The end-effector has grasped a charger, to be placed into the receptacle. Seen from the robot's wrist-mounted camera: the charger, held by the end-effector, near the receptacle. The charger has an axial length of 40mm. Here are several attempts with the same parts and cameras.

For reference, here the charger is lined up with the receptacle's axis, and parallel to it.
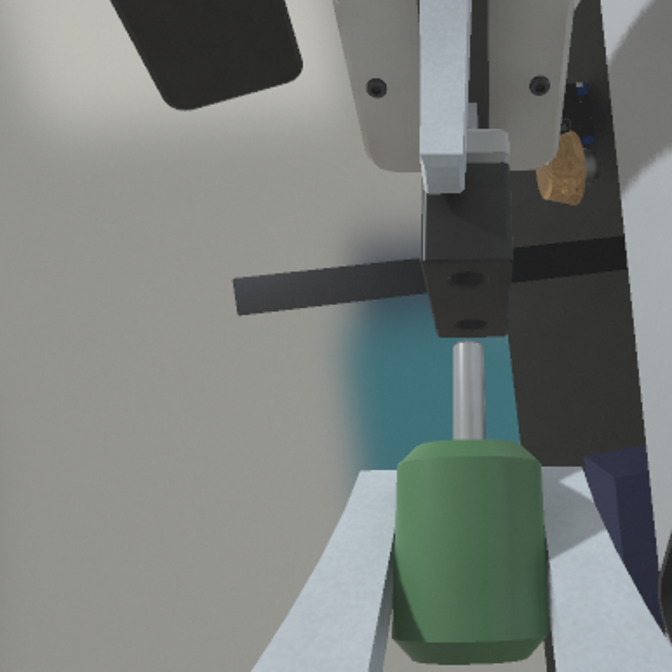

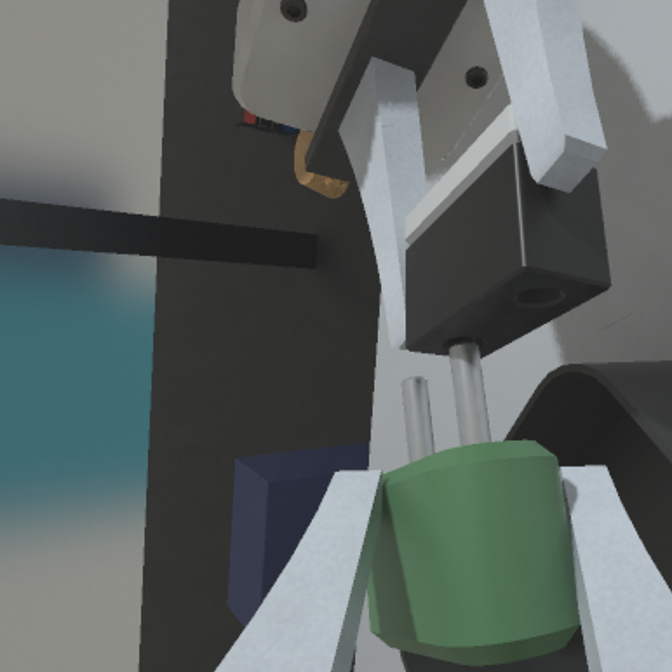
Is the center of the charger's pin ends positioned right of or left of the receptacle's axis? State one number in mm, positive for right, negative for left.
-9.0
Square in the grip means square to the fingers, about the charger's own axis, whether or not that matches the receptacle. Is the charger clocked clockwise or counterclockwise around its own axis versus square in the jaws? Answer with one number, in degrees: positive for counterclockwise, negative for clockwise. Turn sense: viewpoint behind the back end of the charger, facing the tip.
-28.3
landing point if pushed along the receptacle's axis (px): (436,361)
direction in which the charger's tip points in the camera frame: [-0.13, -0.94, 0.30]

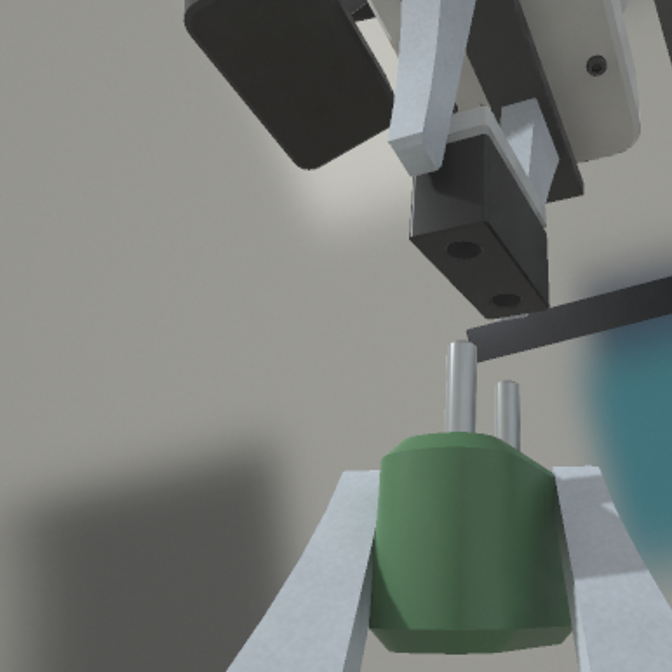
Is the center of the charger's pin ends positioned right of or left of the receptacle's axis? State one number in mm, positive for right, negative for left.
0.1
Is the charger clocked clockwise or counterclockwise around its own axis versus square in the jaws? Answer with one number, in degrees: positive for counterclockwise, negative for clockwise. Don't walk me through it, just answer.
21.8
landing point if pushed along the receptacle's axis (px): (486,279)
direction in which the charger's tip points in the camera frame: [0.00, -0.91, 0.41]

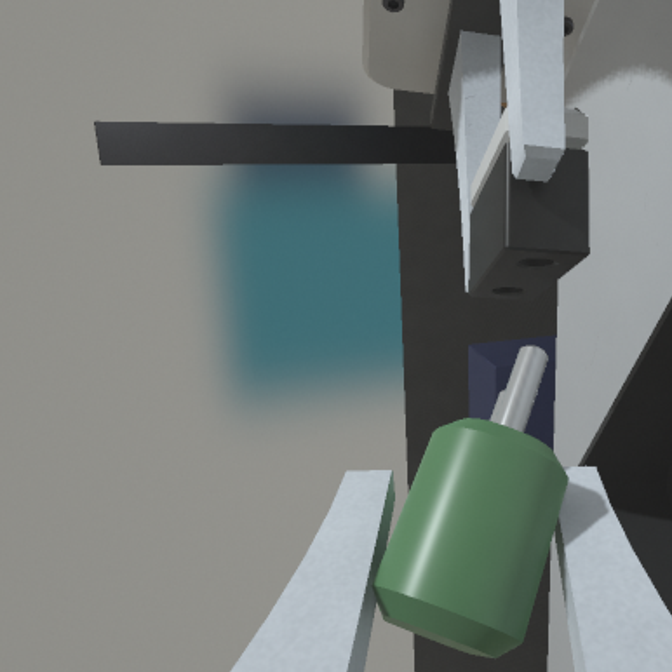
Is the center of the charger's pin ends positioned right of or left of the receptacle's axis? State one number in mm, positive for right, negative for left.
0.4
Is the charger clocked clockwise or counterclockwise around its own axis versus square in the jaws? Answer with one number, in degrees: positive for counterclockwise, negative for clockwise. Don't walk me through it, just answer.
-8.9
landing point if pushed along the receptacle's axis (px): (523,276)
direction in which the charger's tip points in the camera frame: [0.32, -0.83, 0.46]

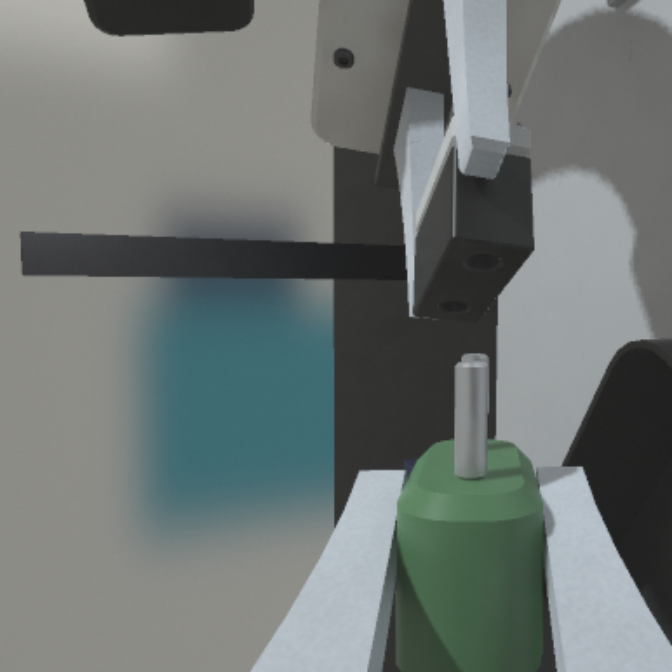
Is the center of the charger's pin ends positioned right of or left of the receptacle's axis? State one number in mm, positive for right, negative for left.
1.0
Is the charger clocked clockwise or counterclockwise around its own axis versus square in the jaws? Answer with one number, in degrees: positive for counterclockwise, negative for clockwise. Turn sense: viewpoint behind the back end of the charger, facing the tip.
0.4
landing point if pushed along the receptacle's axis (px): (473,262)
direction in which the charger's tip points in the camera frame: [0.01, -1.00, -0.01]

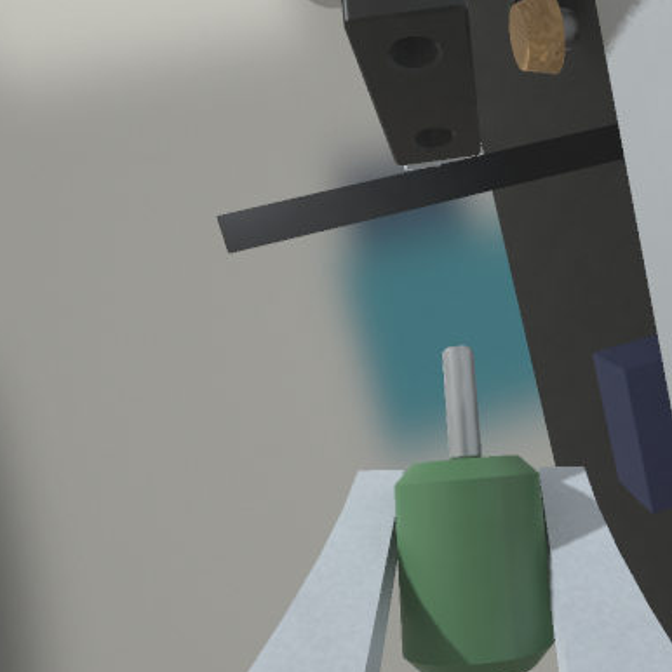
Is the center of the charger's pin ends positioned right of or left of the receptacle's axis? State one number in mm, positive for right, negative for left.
0.5
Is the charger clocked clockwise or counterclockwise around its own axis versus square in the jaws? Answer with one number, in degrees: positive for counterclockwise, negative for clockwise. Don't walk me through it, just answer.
-0.4
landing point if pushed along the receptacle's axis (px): (439,187)
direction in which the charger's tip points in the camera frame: [-0.08, -0.97, 0.23]

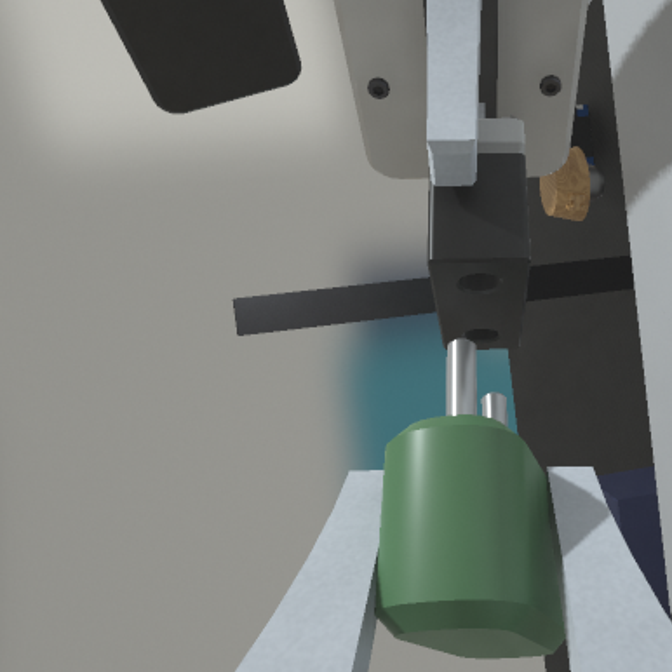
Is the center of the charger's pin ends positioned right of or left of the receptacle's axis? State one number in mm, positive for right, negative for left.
-0.4
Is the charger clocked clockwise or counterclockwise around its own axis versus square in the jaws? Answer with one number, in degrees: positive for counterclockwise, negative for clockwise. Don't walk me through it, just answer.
15.1
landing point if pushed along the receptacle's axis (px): (478,343)
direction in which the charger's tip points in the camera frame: [-0.02, -0.85, 0.53]
